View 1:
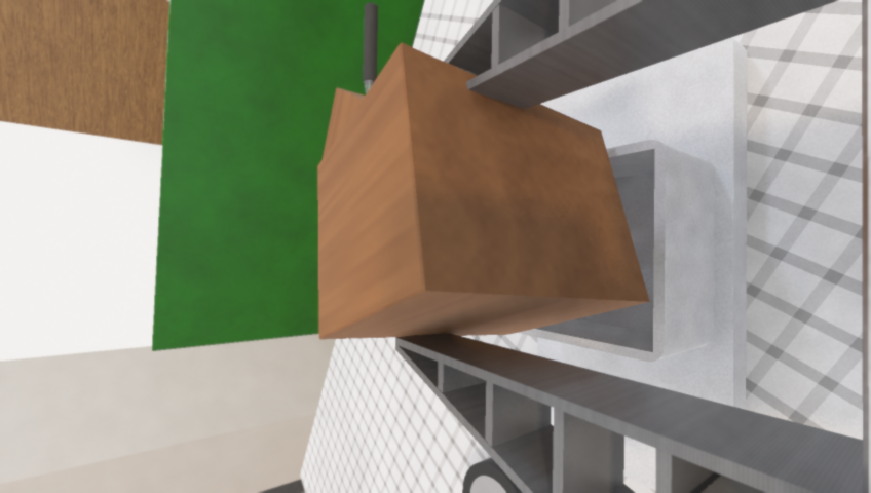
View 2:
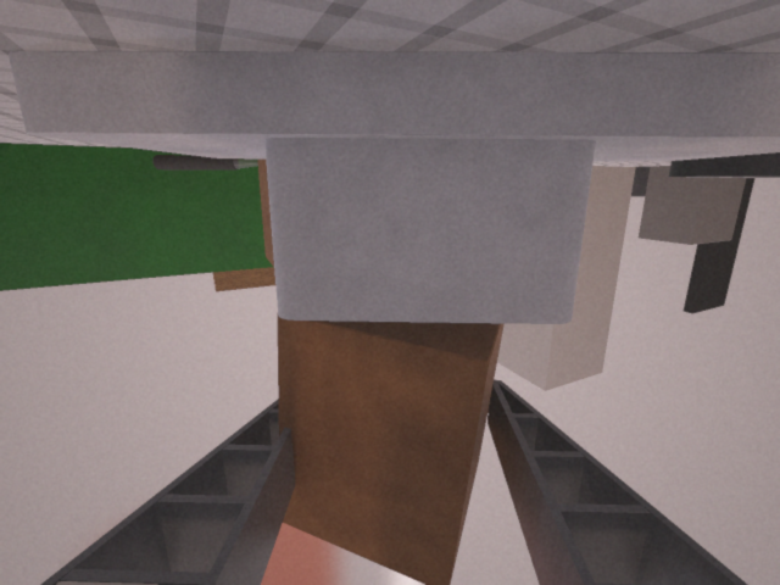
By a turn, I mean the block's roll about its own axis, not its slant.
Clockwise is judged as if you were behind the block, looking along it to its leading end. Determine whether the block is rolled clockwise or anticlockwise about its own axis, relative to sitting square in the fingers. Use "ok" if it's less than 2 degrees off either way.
Anticlockwise
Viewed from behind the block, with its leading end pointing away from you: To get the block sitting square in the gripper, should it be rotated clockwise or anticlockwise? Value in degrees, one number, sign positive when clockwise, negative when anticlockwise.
19.0
